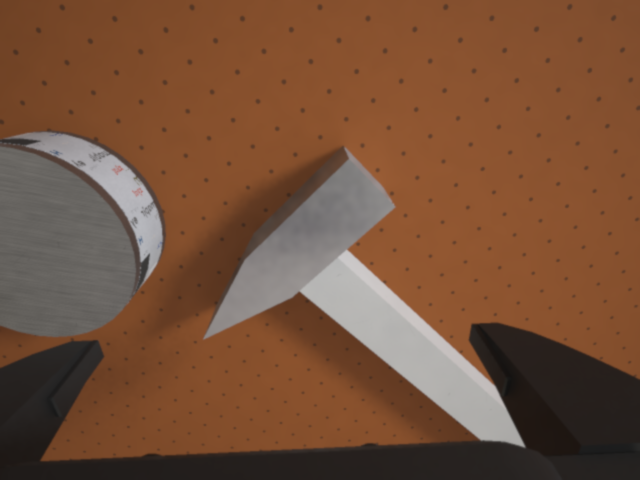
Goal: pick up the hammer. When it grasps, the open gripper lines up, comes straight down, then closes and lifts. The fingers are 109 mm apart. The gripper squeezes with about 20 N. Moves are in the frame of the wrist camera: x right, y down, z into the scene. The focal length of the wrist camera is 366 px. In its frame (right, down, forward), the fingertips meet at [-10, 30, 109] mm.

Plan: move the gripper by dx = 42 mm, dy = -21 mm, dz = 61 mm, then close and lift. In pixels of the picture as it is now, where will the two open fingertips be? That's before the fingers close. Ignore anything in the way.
[271, 263] and [506, 253]

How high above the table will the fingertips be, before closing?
20 mm

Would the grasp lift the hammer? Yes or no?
No
